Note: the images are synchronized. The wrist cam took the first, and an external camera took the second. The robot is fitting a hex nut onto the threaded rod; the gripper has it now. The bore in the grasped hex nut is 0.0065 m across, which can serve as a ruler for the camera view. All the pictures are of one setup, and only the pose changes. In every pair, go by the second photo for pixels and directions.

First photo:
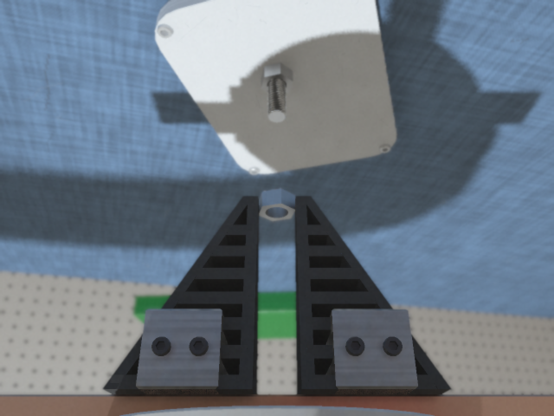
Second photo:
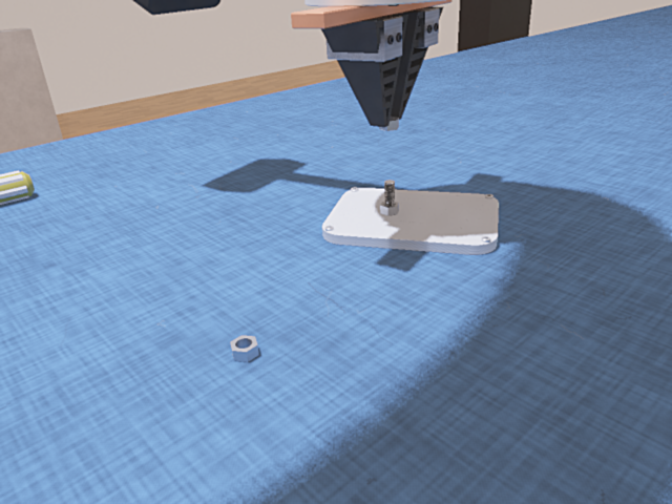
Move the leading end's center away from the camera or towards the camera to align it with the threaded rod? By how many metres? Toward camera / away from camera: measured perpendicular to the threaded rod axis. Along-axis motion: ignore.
0.0000 m
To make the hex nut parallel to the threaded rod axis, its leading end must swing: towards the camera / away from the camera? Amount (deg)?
0°
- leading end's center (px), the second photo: [389, 128]
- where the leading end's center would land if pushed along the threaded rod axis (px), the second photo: [389, 181]
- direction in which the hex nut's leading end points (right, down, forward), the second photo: [0.05, 0.89, 0.46]

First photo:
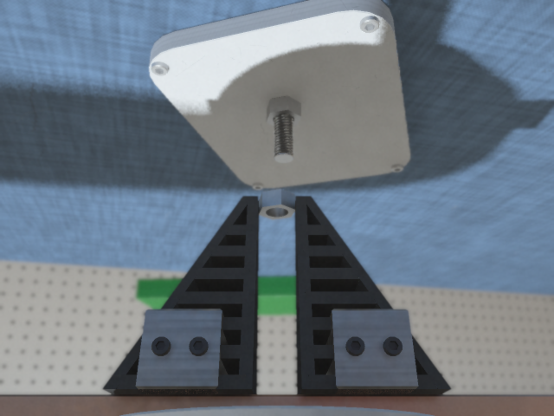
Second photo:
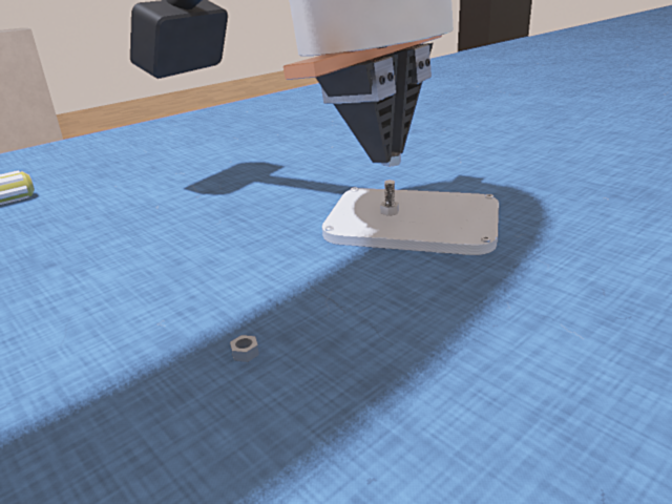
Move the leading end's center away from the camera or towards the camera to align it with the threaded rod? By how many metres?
0.0029 m away
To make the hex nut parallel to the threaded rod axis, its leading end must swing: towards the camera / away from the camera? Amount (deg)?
2° away
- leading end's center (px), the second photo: [391, 163]
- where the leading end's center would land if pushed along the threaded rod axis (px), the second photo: [391, 183]
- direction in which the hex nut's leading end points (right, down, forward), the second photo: [0.09, 0.90, 0.43]

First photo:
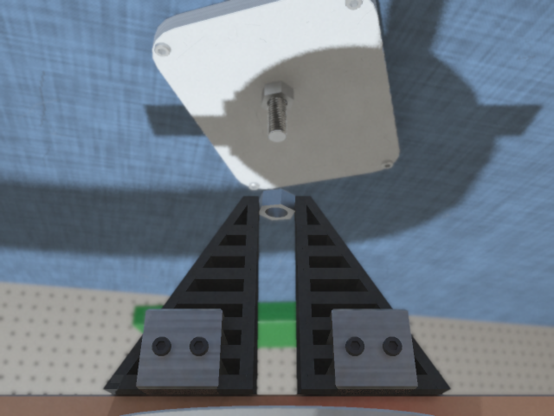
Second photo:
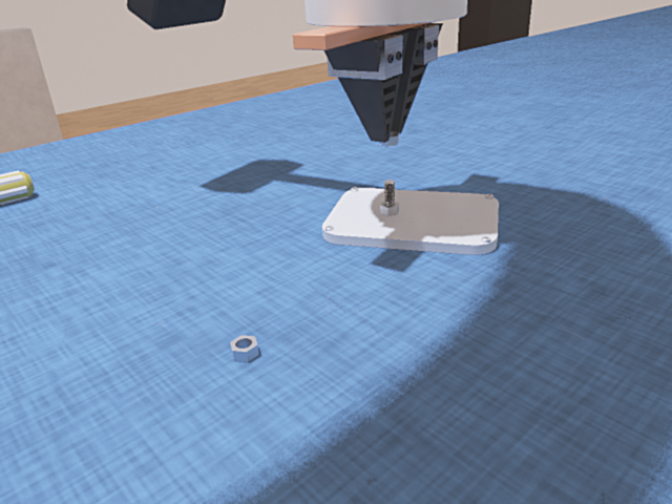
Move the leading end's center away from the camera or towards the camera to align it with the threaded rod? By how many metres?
0.0001 m towards
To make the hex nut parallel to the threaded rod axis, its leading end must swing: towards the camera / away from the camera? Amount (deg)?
4° towards
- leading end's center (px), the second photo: [389, 143]
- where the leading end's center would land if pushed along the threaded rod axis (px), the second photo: [389, 181]
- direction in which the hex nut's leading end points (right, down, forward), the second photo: [0.05, 0.85, 0.52]

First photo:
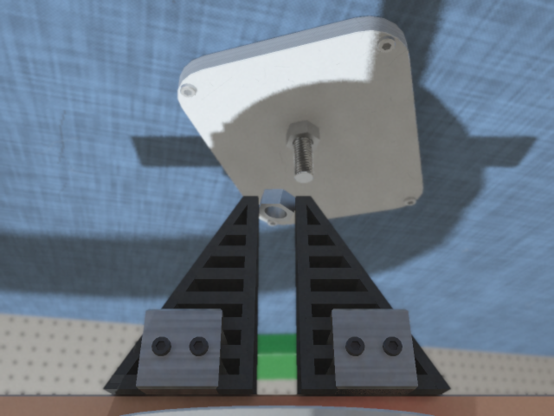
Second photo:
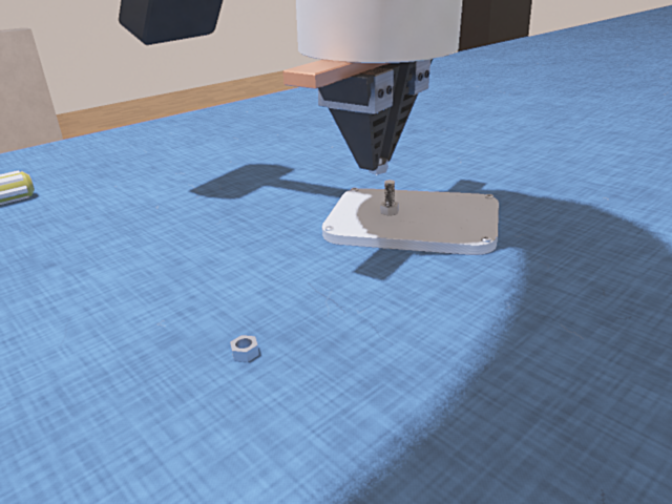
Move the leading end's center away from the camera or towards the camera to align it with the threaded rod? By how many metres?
0.0055 m away
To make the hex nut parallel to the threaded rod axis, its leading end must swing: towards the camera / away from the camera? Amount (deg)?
10° towards
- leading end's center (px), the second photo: [378, 170]
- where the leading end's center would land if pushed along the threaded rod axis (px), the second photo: [378, 185]
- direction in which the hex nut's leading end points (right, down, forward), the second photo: [0.15, 0.79, 0.59]

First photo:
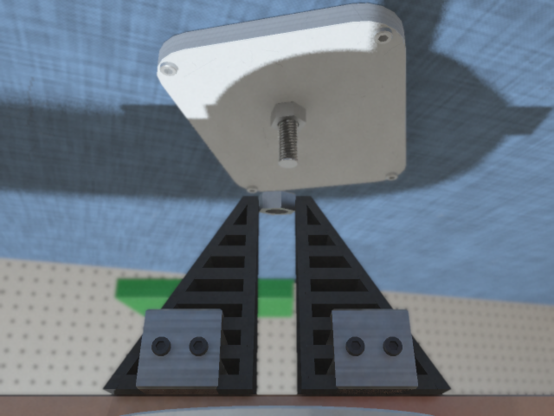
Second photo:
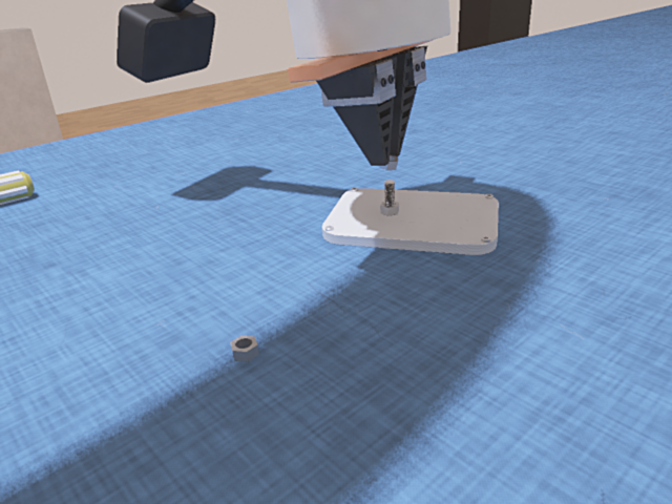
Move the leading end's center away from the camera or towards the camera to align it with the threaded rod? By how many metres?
0.0031 m away
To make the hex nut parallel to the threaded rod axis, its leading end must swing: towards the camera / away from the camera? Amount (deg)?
5° towards
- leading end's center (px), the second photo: [387, 166]
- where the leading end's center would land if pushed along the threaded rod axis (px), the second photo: [388, 183]
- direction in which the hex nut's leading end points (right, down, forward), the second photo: [-0.09, 0.83, 0.55]
